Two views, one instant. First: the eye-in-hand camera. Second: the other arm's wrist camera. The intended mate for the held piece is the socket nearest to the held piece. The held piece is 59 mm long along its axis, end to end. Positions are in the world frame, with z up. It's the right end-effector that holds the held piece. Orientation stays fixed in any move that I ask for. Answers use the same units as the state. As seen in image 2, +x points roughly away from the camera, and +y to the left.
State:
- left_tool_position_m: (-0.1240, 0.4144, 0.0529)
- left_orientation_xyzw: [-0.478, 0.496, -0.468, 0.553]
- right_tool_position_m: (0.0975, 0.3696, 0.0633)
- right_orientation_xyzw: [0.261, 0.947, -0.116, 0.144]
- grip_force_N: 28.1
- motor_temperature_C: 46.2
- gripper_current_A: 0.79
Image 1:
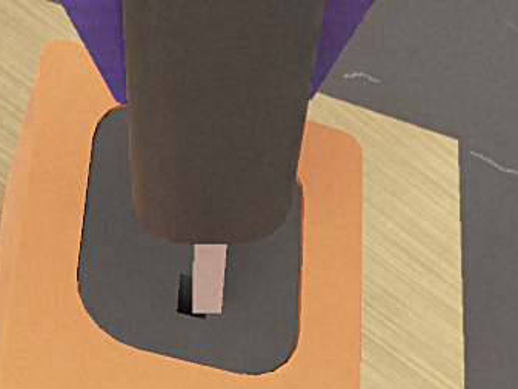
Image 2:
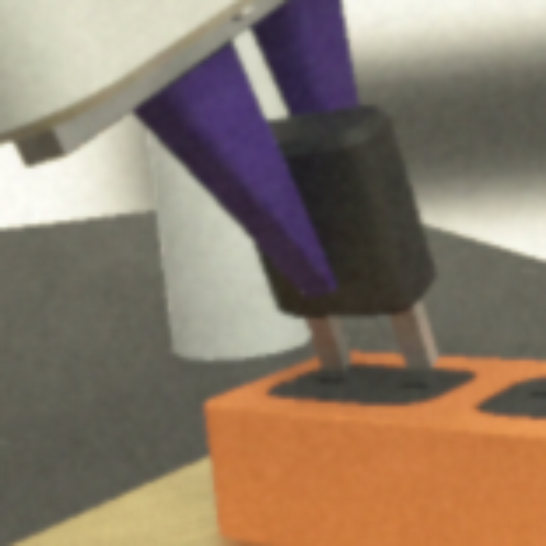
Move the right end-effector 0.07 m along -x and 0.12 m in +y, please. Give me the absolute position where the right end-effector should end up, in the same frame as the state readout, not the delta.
(0.0275, 0.4896, 0.0633)
